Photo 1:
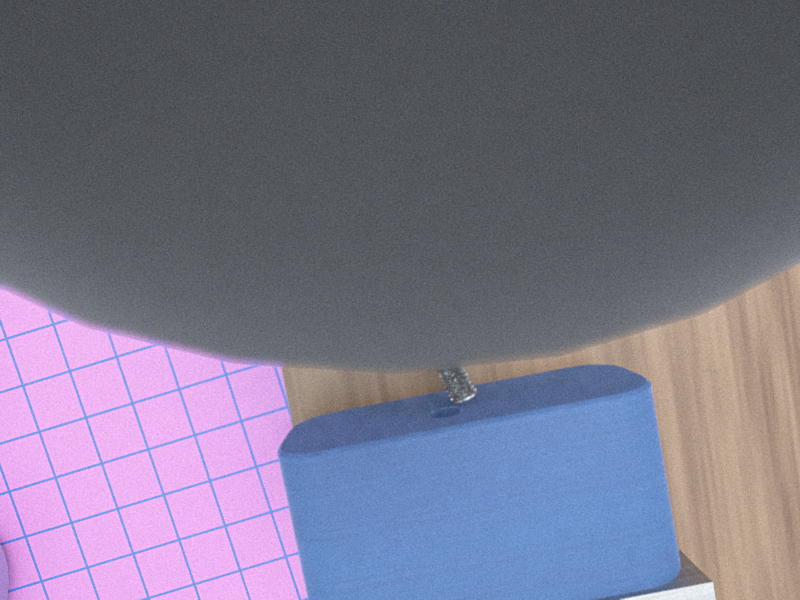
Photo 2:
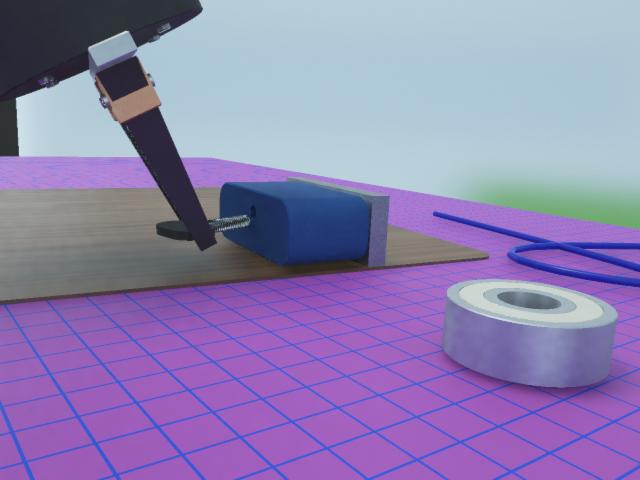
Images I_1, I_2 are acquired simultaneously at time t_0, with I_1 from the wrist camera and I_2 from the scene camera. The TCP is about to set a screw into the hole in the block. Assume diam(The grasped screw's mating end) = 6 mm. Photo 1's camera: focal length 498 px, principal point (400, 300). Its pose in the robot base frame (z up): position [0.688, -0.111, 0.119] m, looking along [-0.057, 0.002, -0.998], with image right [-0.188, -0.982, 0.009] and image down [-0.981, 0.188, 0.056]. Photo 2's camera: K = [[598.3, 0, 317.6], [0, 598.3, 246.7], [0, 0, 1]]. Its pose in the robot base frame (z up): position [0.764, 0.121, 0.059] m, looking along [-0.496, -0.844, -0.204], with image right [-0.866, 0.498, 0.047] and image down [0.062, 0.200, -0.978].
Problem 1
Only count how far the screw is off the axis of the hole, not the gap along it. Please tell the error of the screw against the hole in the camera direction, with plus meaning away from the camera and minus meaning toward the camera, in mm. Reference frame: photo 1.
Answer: +5 mm
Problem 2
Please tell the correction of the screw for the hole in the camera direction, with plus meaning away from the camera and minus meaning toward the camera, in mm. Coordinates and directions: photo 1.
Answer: -5 mm
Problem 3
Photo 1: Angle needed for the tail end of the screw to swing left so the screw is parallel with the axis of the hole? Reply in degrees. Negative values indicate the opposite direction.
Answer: -17
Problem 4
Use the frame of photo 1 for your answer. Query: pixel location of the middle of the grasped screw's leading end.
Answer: (465, 397)
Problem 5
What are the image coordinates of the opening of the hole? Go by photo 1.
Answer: (445, 412)
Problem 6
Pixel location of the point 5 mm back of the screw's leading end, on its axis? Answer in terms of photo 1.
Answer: (454, 376)
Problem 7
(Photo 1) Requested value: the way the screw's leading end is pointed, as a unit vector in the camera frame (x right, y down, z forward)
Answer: [0.46, 0.89, 0.03]
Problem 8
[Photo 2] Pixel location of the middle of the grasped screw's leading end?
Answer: (246, 221)
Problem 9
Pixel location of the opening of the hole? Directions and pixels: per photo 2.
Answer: (252, 212)
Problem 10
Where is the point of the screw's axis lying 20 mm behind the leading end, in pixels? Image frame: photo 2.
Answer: (209, 226)
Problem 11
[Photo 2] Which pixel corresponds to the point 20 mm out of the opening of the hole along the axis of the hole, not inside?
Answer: (208, 214)
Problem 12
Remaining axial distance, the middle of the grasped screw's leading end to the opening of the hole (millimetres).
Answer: 1 mm
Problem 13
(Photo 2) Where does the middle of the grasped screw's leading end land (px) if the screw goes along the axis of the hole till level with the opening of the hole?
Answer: (248, 221)
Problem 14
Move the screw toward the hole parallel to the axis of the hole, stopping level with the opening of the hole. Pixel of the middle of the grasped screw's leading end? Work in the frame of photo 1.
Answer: (466, 401)
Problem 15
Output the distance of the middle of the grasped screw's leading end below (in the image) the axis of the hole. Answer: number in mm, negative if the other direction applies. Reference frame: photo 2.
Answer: 4
